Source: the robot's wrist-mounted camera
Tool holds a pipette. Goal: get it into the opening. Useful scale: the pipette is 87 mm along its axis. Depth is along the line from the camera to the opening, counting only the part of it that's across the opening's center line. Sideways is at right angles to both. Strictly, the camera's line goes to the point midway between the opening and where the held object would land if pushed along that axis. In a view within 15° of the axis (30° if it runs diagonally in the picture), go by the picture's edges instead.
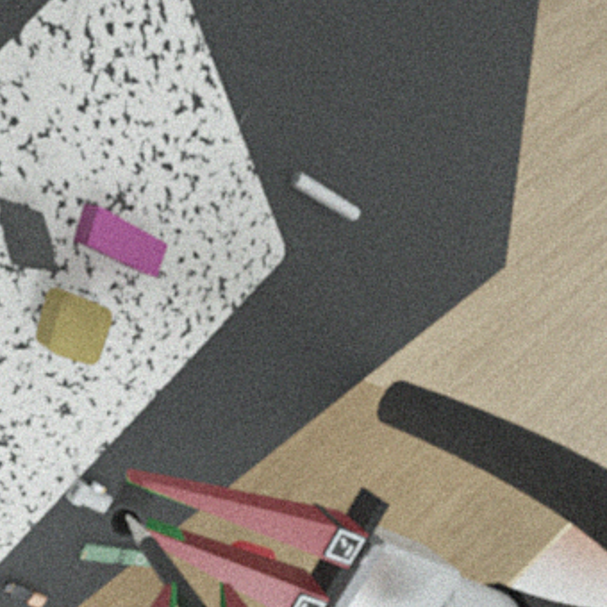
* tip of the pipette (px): (127, 516)
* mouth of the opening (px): (125, 522)
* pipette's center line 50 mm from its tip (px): (169, 575)
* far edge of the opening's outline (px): (120, 535)
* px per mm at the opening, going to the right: 2.4
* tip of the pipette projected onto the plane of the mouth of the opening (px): (128, 514)

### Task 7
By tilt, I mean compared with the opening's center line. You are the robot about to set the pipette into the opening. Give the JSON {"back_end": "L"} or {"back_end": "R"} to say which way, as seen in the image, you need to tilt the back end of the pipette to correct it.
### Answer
{"back_end": "L"}

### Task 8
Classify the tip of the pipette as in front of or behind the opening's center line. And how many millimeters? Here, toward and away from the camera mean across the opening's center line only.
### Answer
in front, 4.0 mm
